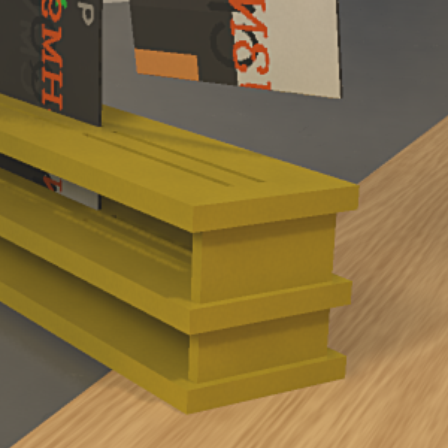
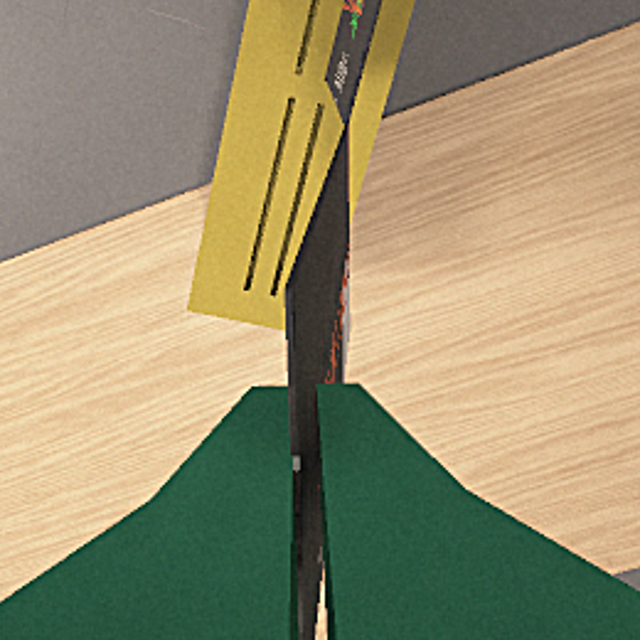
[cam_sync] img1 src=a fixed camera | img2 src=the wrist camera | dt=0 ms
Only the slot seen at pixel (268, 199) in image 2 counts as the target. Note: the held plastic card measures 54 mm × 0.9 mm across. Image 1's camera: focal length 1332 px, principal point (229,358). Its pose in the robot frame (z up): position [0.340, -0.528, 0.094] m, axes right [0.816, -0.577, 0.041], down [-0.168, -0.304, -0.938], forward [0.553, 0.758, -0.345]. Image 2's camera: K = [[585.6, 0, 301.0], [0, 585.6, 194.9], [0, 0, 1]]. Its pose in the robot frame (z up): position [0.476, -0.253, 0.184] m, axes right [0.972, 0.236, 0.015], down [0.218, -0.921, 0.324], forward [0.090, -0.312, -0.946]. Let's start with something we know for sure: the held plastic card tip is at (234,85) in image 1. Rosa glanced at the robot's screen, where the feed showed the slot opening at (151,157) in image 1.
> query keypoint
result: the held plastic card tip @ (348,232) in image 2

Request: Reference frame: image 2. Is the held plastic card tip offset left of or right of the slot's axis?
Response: Right
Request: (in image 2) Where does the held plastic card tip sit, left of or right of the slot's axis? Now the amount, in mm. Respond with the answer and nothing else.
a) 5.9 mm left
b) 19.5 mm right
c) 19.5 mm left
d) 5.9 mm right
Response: b
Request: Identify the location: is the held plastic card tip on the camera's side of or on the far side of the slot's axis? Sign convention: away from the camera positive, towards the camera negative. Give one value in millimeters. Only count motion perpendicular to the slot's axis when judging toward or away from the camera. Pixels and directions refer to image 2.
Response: 5.2
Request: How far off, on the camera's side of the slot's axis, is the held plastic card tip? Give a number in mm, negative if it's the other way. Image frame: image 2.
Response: -5.2
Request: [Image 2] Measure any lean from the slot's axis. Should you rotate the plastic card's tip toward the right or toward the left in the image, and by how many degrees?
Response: Toward the left, 9°
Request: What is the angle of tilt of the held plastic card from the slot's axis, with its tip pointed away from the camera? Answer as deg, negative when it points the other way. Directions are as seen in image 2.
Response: 2
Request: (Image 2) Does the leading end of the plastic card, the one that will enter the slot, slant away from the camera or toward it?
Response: away
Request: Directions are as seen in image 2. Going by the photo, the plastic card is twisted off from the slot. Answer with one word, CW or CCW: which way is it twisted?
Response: CCW
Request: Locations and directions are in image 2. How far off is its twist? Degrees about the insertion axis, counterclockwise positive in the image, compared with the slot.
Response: +15
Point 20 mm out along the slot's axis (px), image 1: (153,56)
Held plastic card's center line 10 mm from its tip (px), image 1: (230,36)
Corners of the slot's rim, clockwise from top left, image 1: (82,134), (89,134), (232,184), (224,185)
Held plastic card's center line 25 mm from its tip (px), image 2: (340,276)
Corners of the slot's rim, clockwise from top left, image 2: (288,99), (295,100), (250,289), (244,287)
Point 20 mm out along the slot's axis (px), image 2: (264,228)
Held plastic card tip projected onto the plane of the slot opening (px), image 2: (343,213)
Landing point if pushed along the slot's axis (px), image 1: (231,148)
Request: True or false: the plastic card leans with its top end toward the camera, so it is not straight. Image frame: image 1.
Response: True
